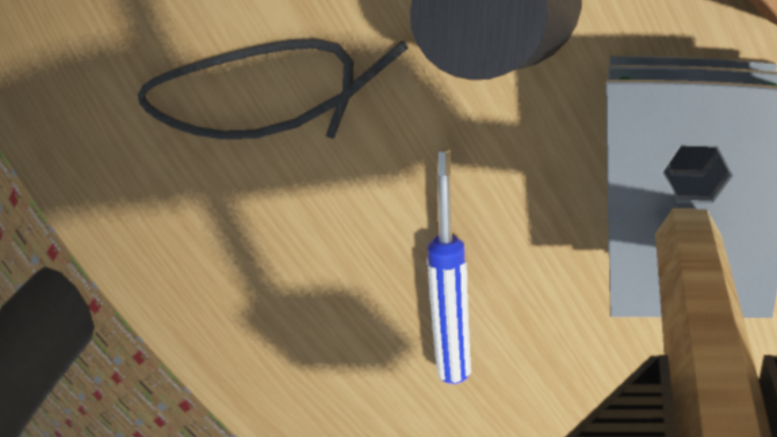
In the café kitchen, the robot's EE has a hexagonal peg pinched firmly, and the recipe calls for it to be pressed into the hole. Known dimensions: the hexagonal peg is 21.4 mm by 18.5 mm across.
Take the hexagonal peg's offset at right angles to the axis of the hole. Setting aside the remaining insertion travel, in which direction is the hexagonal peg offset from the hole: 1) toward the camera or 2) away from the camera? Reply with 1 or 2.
2

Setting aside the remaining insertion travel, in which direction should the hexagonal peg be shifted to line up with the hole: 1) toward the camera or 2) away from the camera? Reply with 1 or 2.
1

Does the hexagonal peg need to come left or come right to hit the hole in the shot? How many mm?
Right, 6.9 mm
